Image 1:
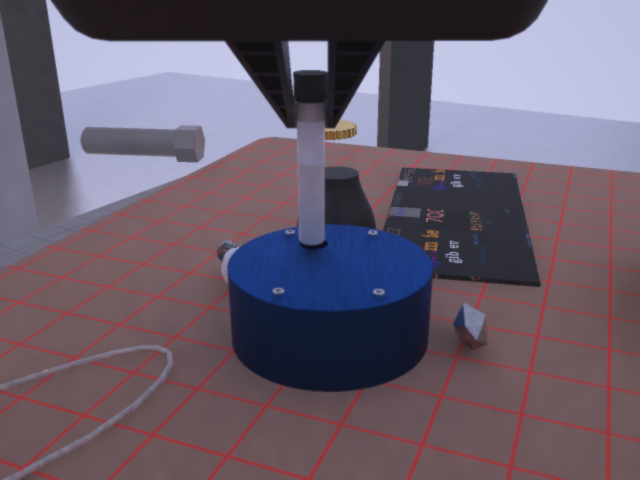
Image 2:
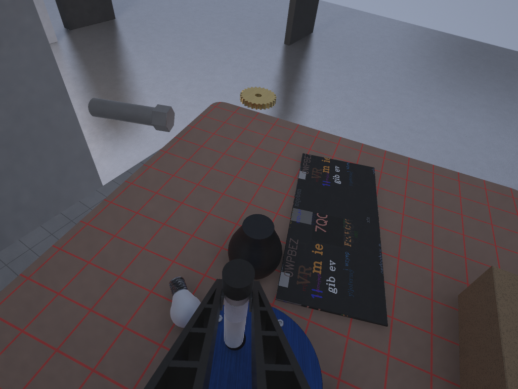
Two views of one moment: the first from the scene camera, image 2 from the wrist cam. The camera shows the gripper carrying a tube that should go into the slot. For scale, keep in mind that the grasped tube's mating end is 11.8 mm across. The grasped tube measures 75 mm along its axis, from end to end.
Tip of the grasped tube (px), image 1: (311, 240)
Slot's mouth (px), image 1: (313, 243)
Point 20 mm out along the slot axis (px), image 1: (313, 202)
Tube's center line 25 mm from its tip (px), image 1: (311, 188)
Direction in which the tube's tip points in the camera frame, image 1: [0.00, 0.92, 0.39]
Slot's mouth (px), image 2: (235, 339)
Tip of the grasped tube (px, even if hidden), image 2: (233, 338)
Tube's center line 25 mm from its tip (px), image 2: (235, 321)
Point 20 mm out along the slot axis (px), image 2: (236, 325)
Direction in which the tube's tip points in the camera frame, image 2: [-0.09, 0.70, 0.71]
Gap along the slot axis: 1.7 mm
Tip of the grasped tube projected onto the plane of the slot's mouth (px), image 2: (233, 339)
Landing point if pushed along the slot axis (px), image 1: (311, 243)
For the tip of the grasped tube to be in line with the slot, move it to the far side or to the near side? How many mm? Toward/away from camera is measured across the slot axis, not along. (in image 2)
Far side, 0.2 mm
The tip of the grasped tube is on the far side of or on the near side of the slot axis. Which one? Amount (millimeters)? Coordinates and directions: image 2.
Near side, 0.2 mm
